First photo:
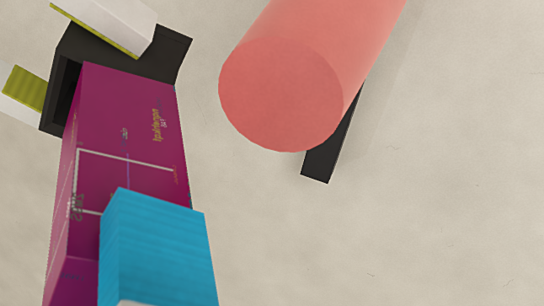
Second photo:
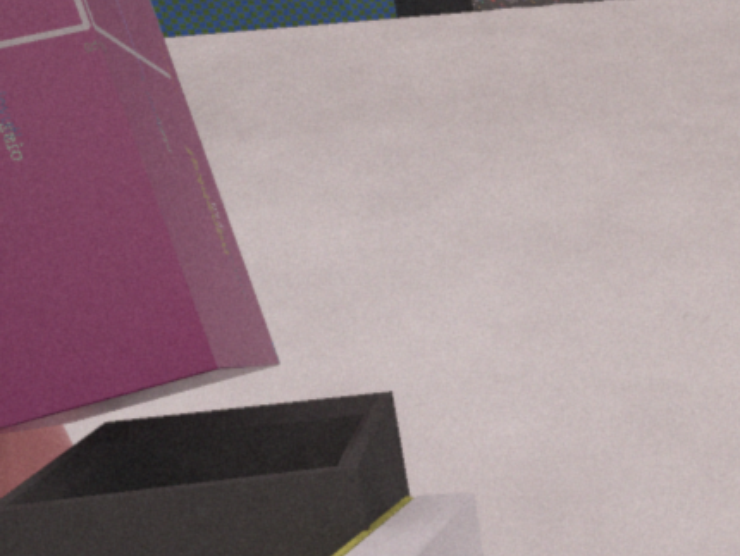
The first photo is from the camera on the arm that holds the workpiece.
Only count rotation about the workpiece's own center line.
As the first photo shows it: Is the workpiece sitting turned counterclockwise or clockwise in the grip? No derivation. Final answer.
counterclockwise

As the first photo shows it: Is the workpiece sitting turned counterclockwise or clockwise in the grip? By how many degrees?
counterclockwise, 7°
